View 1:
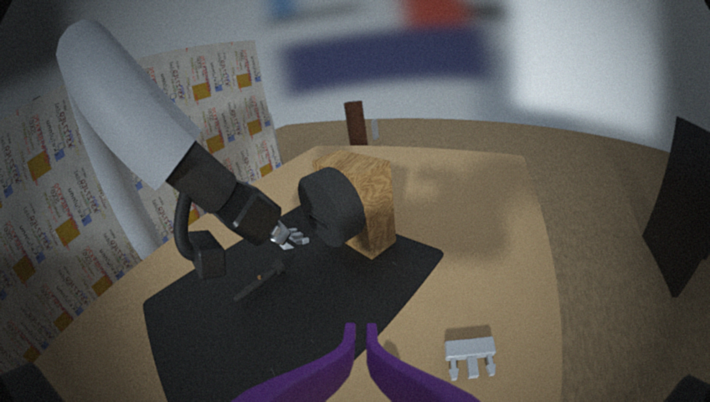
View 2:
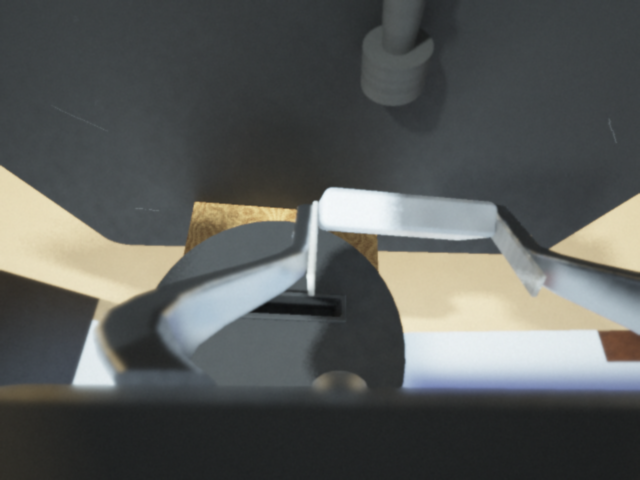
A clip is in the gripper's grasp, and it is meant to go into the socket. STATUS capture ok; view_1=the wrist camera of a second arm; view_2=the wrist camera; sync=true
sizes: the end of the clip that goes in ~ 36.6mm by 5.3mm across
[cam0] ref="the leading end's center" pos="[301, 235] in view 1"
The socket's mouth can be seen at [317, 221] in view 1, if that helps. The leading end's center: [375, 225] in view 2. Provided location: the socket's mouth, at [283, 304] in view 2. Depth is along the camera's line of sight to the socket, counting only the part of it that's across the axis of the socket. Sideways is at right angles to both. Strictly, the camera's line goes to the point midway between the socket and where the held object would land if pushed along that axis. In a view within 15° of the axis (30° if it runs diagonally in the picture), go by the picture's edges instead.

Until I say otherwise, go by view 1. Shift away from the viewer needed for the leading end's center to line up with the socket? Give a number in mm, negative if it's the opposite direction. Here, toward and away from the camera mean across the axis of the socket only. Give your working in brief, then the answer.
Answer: View 1: leading end at [301, 235], socket at [317, 221]
View 2: leading end at [375, 225], socket at [283, 304]
Let g be the gap along the axis, d the offset away from view 1's camera, and s the offset downward in view 1
s ≈ 4.3 mm
In view 1 it looks 24.8 mm out along the axis: 0.93 g + 0.37 d = 24.8
In view 2 it looks 28.3 mm across the axis (right is positive): 0.84 d - 0.54 s = 28.3
Solving: g = 12.2 mm, d = 36.5 mm
Answer: -36.5
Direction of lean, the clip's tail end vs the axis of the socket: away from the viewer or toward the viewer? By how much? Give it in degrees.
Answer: Toward, 12 deg
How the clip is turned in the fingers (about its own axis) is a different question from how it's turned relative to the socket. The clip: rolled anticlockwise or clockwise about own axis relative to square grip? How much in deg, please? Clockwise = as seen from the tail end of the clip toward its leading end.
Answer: Clockwise, 3 deg
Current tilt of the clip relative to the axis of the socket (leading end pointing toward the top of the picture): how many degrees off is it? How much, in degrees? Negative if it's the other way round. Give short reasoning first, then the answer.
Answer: Leading end at [301, 235]
10 mm back along its center line: [294, 236]
If it were straight, that would be at [294, 239]
The difference has a component of 2.5 px toward the top of the picture
At about 0.85 px/mm, that's 2.5 / 0.85 = 2.9 mm
Its tail end leans asin(2.9 / 10) = 17° that way, so its leading end points toward the bottom of the picture
Answer: -17
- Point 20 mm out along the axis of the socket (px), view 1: [302, 230]
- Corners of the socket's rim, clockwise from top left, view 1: [308, 213], [327, 225], [328, 230], [309, 218]
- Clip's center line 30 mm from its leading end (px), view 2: [408, 214]
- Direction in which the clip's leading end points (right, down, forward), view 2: [-0.11, 0.07, 0.99]
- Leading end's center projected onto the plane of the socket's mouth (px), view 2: [366, 240]
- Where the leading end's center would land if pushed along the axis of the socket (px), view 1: [310, 230]
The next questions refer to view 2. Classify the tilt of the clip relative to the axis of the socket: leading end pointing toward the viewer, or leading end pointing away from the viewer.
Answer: Away
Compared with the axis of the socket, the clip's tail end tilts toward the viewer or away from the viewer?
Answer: Toward
